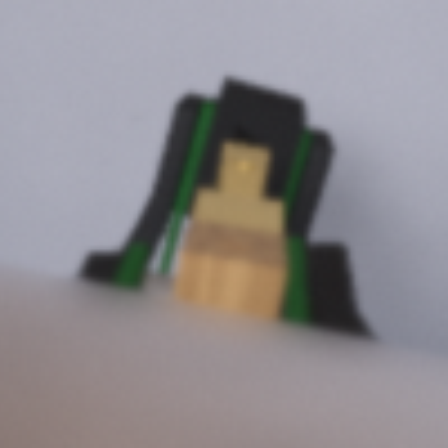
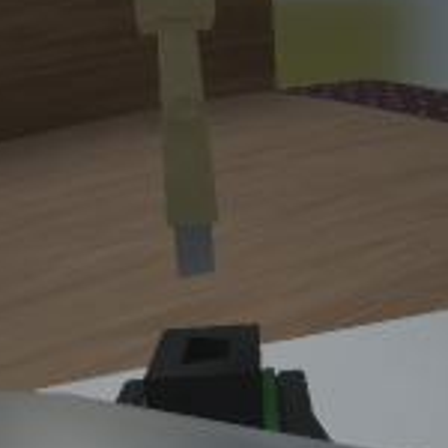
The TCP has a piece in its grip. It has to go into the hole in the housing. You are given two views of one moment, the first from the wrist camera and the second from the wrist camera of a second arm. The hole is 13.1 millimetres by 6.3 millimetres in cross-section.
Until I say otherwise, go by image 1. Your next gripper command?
Roll the piece 6° clockwise, as seen from its tail end. Then push it straight in.
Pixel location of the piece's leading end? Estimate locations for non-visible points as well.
[240, 180]
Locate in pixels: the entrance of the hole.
[245, 168]
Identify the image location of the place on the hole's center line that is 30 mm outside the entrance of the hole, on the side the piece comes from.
[239, 212]
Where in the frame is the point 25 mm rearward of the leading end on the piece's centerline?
[235, 223]
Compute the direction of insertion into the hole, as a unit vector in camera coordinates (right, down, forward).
[0.00, -0.30, 0.95]
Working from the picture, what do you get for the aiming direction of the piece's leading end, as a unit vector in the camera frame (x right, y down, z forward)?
[0.00, -0.31, 0.95]
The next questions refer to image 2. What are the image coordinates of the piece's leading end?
[196, 269]
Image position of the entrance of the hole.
[206, 348]
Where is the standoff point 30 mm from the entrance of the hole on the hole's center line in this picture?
[187, 139]
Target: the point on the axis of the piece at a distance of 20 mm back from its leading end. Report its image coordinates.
[183, 127]
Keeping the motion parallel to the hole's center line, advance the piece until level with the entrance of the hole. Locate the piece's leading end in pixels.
[203, 347]
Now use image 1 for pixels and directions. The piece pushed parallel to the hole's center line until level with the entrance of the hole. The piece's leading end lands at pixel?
[243, 165]
